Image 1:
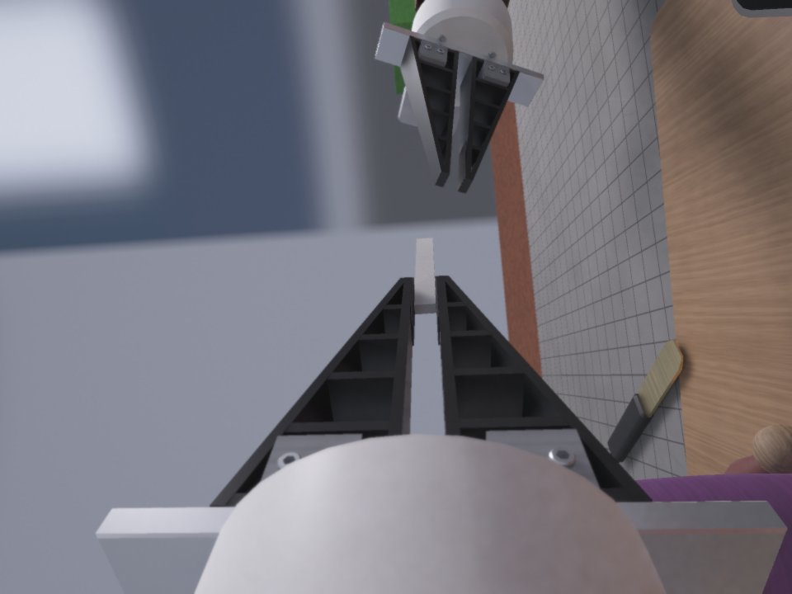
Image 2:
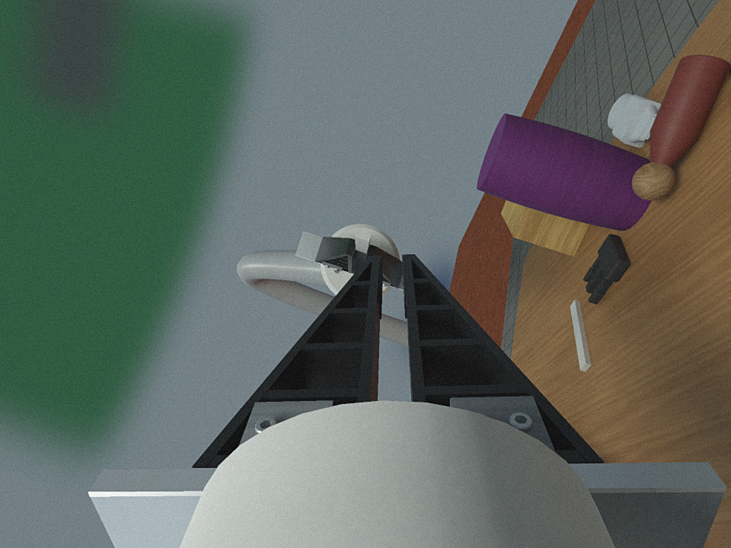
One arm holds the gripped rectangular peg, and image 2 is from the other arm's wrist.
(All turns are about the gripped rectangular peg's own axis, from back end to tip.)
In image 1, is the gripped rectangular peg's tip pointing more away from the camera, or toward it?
away
